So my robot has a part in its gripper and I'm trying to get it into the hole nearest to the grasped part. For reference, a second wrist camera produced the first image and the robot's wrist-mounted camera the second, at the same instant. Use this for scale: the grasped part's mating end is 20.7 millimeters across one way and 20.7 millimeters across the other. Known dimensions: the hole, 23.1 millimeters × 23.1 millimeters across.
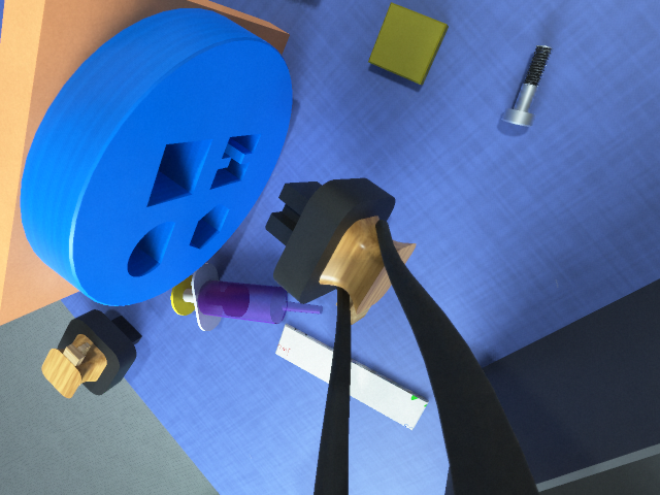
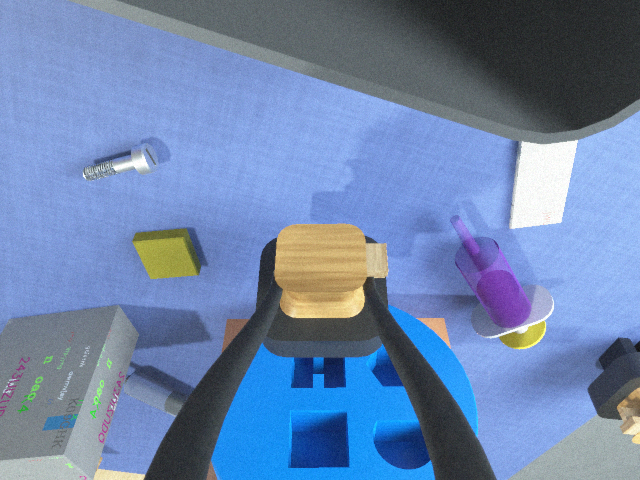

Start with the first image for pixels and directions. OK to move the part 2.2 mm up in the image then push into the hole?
No. Swing the part's tail end 4 deg up in the image and 11 deg away from the camera, pivoting on its tip. Then make that move, and push it straight in.
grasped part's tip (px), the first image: [290, 203]
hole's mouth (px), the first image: [236, 160]
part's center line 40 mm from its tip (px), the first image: [367, 263]
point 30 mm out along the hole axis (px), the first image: [296, 200]
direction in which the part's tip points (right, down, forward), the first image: [-0.74, -0.58, 0.34]
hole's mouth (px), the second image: [318, 364]
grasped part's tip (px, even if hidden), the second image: [323, 324]
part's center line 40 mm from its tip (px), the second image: [321, 270]
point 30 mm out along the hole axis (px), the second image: [318, 321]
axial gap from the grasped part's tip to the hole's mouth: 28.5 mm
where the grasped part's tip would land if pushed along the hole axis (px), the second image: [323, 364]
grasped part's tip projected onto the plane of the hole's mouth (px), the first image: [234, 165]
